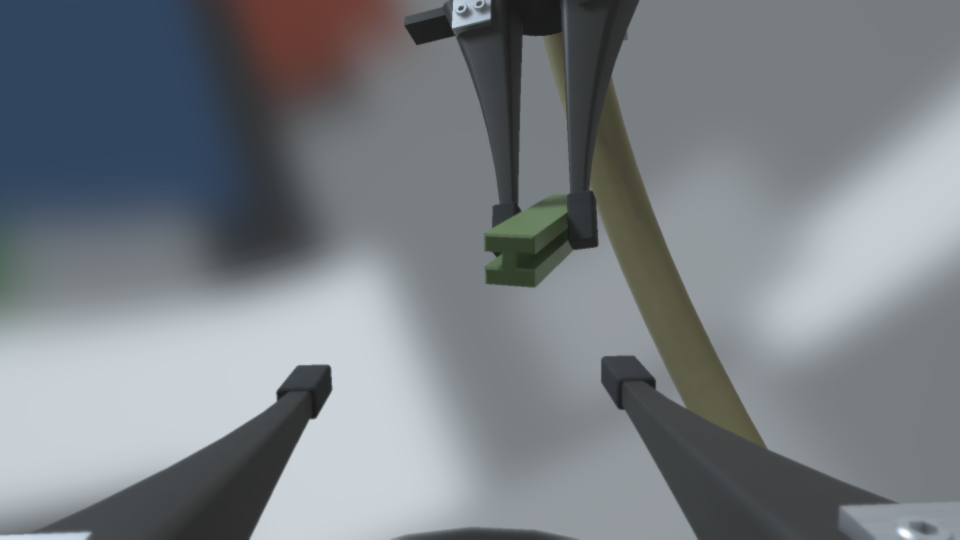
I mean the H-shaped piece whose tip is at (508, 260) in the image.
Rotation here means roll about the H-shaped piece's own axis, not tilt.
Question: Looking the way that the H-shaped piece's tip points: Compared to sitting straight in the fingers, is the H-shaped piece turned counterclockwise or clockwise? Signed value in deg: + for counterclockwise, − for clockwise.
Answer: 9
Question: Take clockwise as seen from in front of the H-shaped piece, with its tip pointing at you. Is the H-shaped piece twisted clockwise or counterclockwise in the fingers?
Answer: Clockwise
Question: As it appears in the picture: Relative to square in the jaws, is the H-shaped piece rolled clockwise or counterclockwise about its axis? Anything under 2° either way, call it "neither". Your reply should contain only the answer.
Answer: Clockwise
